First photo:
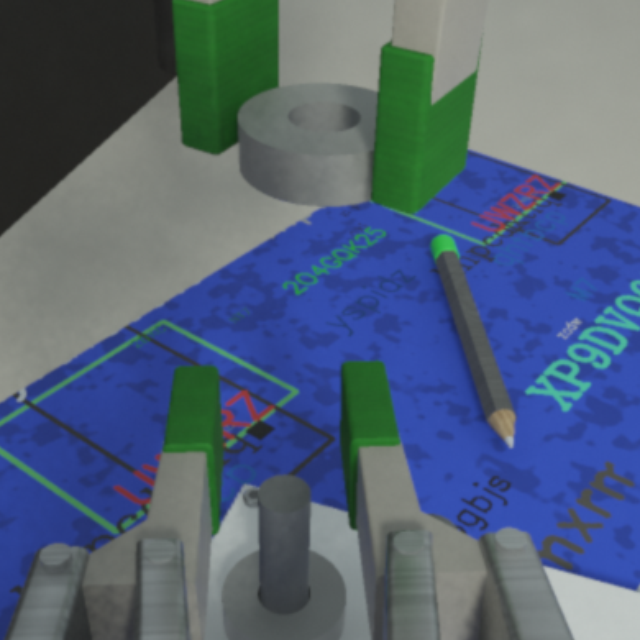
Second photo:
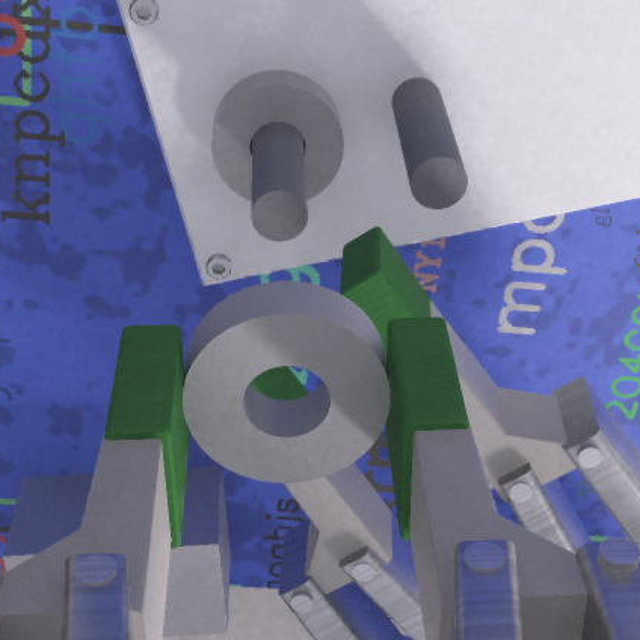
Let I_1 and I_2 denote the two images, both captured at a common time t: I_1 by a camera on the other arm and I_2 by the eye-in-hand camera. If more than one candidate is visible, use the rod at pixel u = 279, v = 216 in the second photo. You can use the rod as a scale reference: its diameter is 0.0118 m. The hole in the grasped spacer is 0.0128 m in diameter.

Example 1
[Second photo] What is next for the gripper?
Move the grasped spacer 12.2 mm further from the camera. Then slide it straight on.
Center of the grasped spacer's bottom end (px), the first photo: (323, 166)
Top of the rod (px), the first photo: (284, 493)
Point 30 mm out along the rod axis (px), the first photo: (284, 388)
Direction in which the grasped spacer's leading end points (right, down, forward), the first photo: [-0.02, 0.78, 0.63]
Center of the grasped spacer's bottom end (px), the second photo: (285, 366)
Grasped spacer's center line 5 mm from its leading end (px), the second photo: (286, 384)
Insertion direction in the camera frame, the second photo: [-0.04, -0.54, 0.84]
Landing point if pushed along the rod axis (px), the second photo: (279, 162)
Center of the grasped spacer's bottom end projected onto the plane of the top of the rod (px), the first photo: (314, 461)
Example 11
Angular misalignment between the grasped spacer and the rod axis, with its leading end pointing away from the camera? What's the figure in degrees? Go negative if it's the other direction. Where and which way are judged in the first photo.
0
